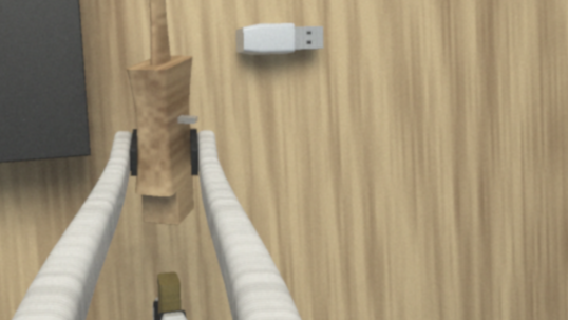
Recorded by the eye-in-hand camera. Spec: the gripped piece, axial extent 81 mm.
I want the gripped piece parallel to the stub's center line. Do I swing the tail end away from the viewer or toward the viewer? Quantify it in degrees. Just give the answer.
1° away

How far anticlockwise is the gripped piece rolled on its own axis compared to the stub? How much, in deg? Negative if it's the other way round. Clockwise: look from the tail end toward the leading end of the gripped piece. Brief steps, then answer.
Across its leading end, its midline runs from (151, 213) to (187, 216)
Matched to the stub, that would run from (150, 217) to (188, 213)
So it's rolled about 30° clockwise
Answer: -30

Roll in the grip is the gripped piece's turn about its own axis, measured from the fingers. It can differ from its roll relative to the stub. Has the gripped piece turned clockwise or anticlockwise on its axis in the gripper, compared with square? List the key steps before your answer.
Across its leading end, its midline runs from (151, 213) to (187, 216)
Square in the fingers, that would run from (150, 216) to (188, 214)
So it's rolled about 21° clockwise
Answer: Clockwise

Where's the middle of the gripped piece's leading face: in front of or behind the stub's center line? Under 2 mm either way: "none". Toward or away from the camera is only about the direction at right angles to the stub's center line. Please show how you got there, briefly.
Leading end at (169, 215), stub at (168, 278)
Gap along the axis ≈ 20.2 mm
Pushed straight on, it lands at (171, 284)
Its miss has a component of 5.8 px toward the viewer
Scale that way ≈ 1.62 px/mm
Offset = 5.8 / 1.62 = 3.6 mm
Answer: In front

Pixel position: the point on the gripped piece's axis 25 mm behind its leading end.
(164, 124)

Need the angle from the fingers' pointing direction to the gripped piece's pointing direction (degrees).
97

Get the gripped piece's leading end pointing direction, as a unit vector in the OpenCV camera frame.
[0.04, 0.96, 0.26]

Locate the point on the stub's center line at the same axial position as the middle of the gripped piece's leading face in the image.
(166, 210)

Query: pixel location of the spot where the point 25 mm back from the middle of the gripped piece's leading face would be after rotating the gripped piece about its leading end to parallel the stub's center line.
(166, 123)
